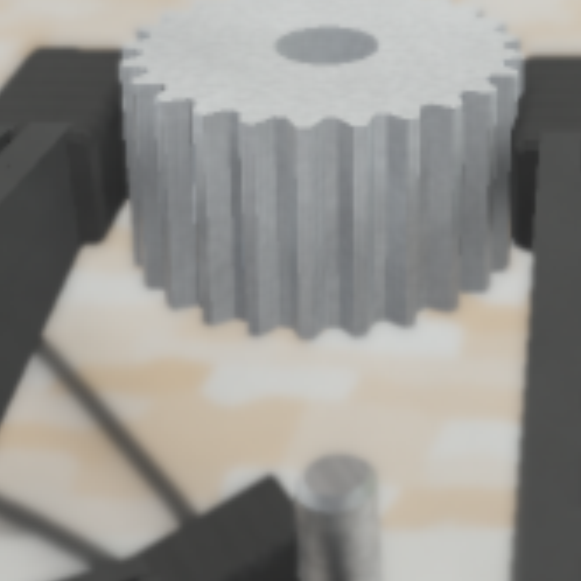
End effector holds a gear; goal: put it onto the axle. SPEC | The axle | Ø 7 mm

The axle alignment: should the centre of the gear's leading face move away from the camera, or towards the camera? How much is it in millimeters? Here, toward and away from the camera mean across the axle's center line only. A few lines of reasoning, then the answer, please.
Leading end at (329, 237), axle at (335, 473)
Gap along the axis ≈ 23.8 mm
Pushed straight on, it lands at (343, 487)
Its miss has a component of 15.0 px towards the camera
Scale that way ≈ 8.36 px/mm
Offset = 15.0 / 8.36 = 1.8 mm
So: away, 1.8 mm
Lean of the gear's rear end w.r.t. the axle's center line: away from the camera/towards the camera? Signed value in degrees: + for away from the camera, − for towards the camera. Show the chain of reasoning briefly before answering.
If it were straight, the gear would be seen about 58° from end-on
It's seen about 61° from end-on
Its rear end leans 61 - 58 = 3° away from the camera, so its leading end points towards the camera
So: 3
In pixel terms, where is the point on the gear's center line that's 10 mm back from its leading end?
(327, 115)
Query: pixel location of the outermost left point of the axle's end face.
(303, 477)
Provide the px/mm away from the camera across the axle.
8.3
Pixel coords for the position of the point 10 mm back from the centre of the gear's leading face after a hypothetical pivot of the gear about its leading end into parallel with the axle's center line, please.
(322, 118)
